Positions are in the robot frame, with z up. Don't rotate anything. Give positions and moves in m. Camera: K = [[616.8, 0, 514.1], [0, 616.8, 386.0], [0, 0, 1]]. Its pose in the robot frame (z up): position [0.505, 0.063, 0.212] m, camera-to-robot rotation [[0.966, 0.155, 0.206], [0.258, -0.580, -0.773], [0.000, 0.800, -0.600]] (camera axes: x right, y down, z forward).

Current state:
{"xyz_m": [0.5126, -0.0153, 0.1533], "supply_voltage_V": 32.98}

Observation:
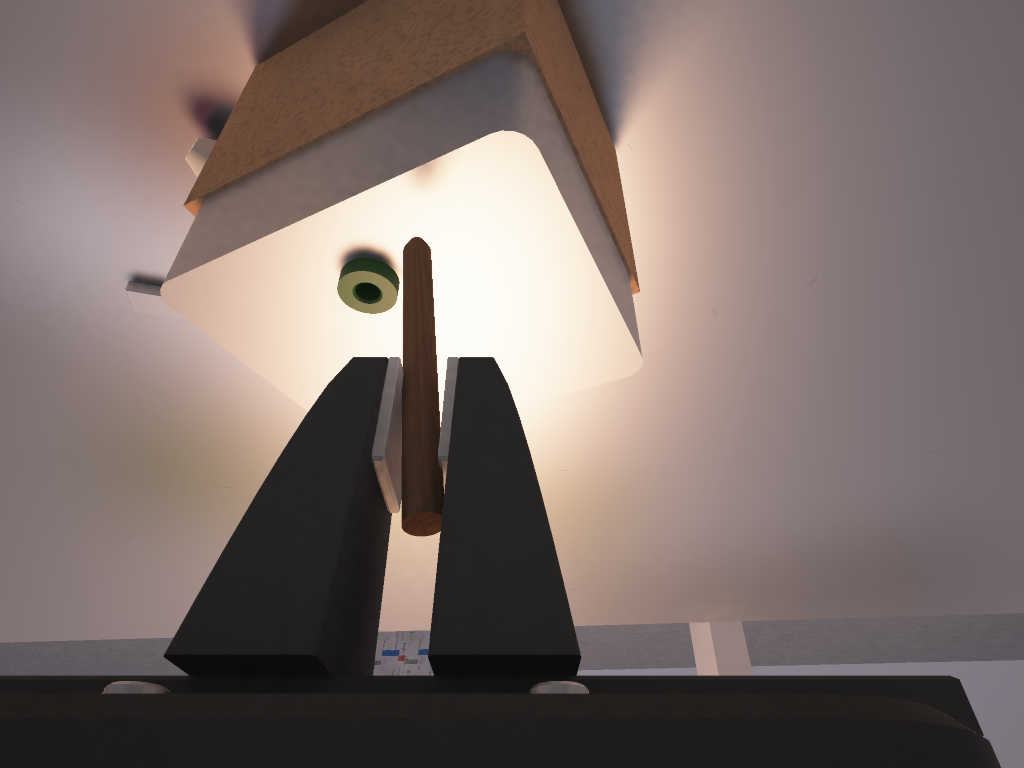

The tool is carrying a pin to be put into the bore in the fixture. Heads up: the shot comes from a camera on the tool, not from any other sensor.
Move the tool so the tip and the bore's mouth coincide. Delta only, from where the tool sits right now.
[-0.0088, -0.0212, -0.0044]
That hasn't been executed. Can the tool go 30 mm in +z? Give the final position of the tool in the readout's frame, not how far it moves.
[0.5126, -0.0153, 0.1833]
